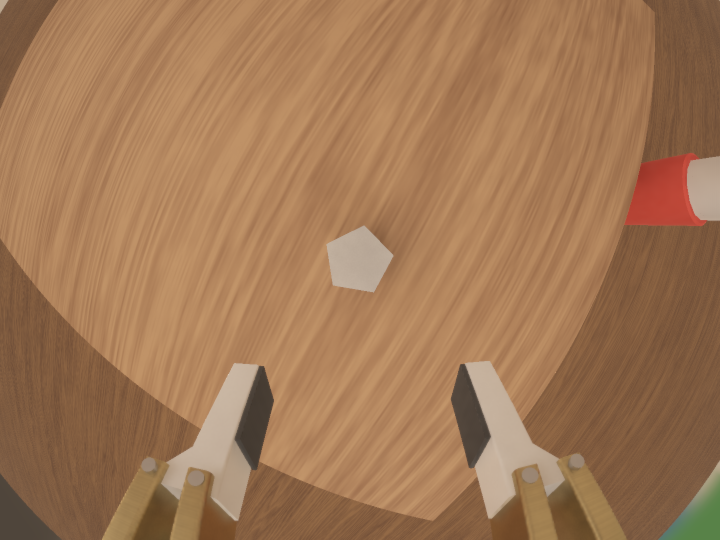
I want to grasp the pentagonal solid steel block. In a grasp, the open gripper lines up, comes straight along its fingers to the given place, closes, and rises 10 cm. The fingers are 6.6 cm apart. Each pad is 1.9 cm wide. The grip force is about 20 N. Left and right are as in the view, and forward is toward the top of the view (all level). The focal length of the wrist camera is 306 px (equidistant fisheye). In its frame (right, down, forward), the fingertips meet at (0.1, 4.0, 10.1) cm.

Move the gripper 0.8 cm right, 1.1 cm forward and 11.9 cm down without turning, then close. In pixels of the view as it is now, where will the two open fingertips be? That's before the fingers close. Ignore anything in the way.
(326, 292) and (418, 291)

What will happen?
A finger catches its edge, and pushes it aside.

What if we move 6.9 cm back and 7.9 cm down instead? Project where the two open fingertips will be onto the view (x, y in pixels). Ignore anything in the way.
(312, 419) and (410, 418)

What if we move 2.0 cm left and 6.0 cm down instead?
(266, 331) and (386, 332)
